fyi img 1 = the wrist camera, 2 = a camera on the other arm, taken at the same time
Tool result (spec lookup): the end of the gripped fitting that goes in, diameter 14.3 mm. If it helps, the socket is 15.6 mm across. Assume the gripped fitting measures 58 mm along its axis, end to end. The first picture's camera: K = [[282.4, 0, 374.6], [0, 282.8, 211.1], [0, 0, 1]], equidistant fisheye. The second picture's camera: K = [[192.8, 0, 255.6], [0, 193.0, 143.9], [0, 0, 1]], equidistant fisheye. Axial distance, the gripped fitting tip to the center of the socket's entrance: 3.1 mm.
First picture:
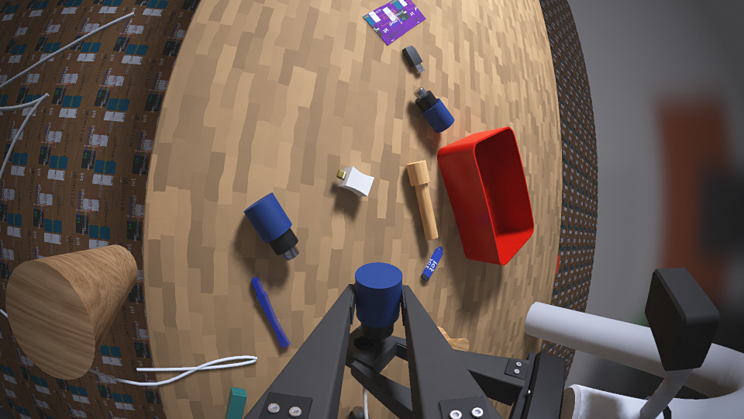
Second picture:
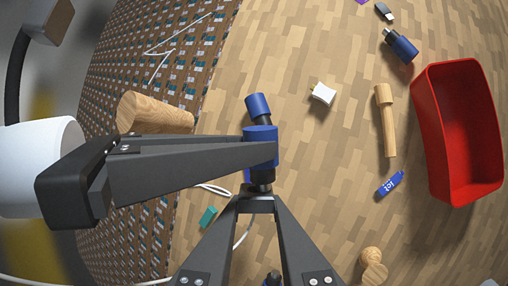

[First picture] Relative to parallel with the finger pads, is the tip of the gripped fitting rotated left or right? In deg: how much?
0°
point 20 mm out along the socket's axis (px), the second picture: (255, 169)
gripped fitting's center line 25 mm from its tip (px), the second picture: (262, 164)
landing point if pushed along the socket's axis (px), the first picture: (376, 340)
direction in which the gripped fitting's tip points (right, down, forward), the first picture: [-0.02, 0.94, 0.35]
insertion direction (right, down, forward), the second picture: [0.00, 0.98, 0.21]
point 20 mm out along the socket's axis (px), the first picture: (364, 322)
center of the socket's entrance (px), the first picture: (364, 342)
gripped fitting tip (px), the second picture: (263, 188)
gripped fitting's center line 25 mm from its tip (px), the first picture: (377, 313)
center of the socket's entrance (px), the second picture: (255, 189)
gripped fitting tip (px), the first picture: (377, 337)
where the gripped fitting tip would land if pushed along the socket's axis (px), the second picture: (263, 191)
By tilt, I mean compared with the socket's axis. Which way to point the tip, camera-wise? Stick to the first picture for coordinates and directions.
Toward the camera.
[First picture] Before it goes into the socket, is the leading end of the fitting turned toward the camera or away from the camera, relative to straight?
away
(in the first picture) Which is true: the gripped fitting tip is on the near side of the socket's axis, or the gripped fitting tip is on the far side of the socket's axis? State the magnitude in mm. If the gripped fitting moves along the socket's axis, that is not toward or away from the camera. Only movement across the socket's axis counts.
far side, 3.1 mm
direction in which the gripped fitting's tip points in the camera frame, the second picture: [0.06, 0.97, 0.24]
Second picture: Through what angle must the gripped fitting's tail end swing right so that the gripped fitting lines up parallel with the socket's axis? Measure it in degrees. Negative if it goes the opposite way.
3
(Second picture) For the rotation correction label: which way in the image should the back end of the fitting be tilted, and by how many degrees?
Right, 3°
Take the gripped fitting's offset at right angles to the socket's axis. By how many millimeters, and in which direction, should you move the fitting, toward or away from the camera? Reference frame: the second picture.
5.9 mm away from the camera
